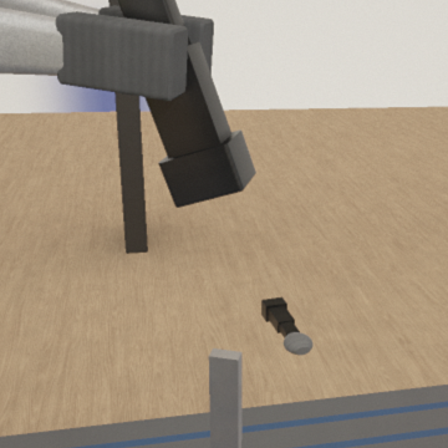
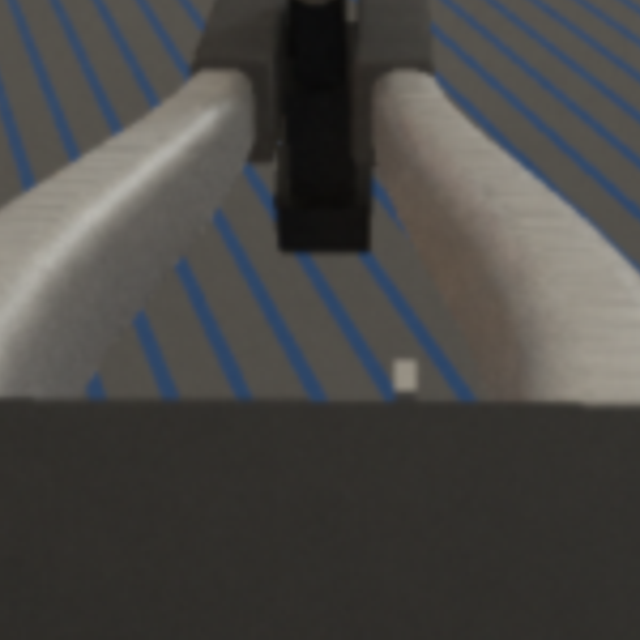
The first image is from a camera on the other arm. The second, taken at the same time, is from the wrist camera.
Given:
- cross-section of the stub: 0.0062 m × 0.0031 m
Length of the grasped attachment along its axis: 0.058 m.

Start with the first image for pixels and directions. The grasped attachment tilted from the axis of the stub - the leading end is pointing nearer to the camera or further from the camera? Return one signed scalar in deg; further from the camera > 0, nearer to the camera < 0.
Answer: -4

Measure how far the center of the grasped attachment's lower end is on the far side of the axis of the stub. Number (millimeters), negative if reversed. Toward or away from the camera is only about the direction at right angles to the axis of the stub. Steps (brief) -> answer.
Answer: The first image: leading end at (217, 190), stub at (225, 354)
The second image: leading end at (326, 206), stub at (405, 375)
Let g be the gap along the axis, d the offset away from the first image's camera, and s the offset to the right in the first image
s ≈ -1.4 mm
In the first image it looks 32.6 mm out along the axis: 0.85 g + 0.53 d = 32.6
In the second image it looks -9.8 mm across the axis (right is positive): -0.96 d - 0.28 s = -9.8
Solving: g = 31.7 mm, d = 10.6 mm
Answer: 10.6

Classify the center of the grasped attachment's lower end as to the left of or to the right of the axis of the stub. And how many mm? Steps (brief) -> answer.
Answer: Leading end at (217, 190), stub at (225, 354)
Gap along the axis ≈ 31.9 mm
Pushed straight on, it lands at (218, 328)
Its miss has a component of 6.5 px to the left
Scale that way ≈ 4.71 px/mm
Offset = 6.5 / 4.71 = 1.4 mm
Answer: left, 1.4 mm

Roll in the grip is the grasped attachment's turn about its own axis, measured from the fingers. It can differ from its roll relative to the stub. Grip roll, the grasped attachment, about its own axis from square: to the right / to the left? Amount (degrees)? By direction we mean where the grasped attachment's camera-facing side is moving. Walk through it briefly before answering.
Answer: Across its leading end, its midline runs from (184, 199) to (250, 181)
Square in the fingers, that would run from (184, 199) to (250, 181)
So it's rolled about 0°
Answer: 0°

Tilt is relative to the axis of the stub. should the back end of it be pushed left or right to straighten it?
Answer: right

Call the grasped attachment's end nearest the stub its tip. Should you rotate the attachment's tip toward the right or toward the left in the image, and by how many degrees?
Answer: Toward the left, 19°

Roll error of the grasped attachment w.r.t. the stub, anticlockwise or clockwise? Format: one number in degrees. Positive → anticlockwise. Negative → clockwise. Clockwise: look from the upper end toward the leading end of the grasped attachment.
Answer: 0

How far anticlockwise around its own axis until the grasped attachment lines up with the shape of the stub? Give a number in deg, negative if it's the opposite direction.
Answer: 0

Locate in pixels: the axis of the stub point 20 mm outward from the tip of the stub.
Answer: (224, 265)

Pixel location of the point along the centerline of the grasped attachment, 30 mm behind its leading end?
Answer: (163, 44)

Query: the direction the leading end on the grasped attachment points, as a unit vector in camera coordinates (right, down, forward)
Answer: [0.31, 0.90, 0.31]

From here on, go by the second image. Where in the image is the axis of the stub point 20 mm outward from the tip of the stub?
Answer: (403, 260)

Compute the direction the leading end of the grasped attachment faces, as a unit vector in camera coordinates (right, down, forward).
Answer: [-0.01, 0.72, 0.69]

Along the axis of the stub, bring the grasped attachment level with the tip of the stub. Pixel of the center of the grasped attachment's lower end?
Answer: (336, 398)

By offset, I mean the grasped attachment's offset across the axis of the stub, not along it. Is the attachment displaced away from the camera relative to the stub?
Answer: No

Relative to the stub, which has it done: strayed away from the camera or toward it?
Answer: toward
